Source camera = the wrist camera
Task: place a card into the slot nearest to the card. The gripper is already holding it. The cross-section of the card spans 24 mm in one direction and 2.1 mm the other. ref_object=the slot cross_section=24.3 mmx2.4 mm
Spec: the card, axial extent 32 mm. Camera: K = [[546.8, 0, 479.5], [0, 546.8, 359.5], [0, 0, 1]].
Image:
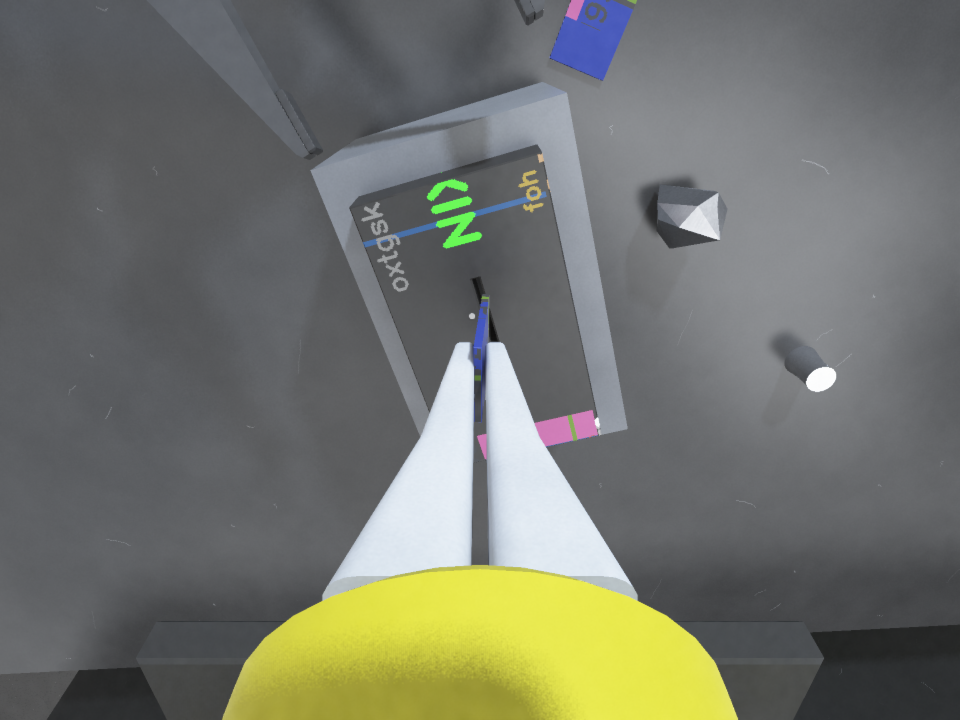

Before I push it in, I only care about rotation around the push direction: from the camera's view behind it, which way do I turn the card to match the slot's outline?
Counterclockwise
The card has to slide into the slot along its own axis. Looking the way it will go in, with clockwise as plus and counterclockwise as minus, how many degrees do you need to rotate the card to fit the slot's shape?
-16°
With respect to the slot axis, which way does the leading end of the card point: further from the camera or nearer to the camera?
Nearer
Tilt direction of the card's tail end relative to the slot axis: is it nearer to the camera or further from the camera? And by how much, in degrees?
Further, 2°
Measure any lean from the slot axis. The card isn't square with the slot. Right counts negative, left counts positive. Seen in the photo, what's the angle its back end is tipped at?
4°
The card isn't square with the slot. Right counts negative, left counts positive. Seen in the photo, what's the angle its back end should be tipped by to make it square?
-4°
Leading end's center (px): x=485, y=328
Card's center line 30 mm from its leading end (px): x=478, y=382
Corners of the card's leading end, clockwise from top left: x=482, y=293, x=489, y=294, x=488, y=361, x=482, y=361
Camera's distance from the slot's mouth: 18.3 cm
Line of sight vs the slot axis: 24°
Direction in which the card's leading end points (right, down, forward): [0.07, -0.53, 0.85]
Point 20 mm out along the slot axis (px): x=486, y=339
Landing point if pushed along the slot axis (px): x=485, y=312
